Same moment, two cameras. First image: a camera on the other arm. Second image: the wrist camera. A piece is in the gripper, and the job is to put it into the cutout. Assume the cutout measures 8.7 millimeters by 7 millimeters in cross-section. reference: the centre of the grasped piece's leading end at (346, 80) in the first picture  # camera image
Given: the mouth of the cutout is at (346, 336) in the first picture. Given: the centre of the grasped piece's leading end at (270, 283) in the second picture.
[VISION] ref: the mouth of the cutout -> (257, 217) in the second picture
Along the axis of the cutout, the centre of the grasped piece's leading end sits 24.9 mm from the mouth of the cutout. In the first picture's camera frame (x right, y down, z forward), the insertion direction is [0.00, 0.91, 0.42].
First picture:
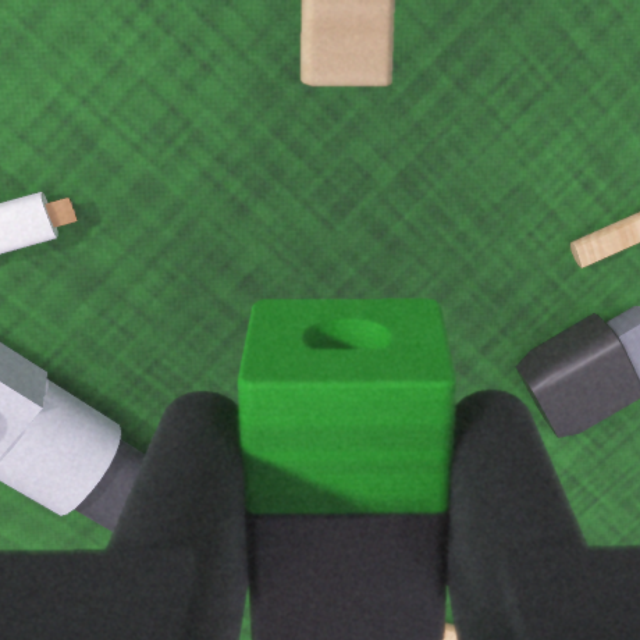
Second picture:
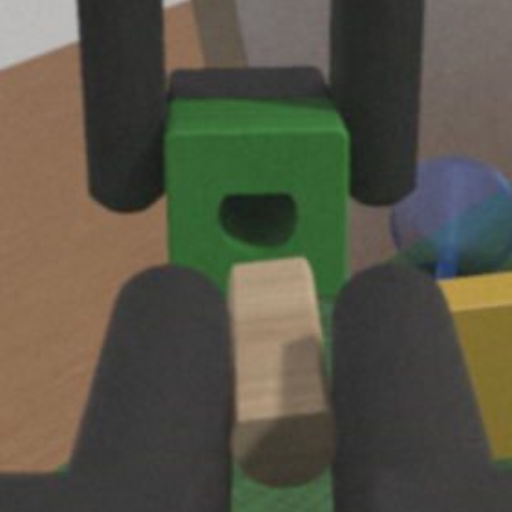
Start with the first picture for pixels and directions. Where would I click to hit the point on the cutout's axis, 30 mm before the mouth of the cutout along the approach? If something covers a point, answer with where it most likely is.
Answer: (345, 13)

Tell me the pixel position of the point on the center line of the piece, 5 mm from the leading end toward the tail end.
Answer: (347, 19)

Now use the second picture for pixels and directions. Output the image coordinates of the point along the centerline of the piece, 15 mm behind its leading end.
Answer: (277, 358)

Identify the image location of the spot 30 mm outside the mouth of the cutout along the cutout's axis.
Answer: (274, 329)

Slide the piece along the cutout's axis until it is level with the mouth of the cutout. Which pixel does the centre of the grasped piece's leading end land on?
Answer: (257, 197)

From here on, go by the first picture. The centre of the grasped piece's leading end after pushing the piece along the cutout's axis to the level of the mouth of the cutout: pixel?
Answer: (347, 347)

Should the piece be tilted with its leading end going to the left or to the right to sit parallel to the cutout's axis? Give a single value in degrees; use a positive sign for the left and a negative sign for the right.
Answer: -1.3

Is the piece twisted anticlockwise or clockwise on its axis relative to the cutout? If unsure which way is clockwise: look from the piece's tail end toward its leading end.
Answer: Anticlockwise

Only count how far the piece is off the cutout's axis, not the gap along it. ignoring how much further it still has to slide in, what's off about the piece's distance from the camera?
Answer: it's too close
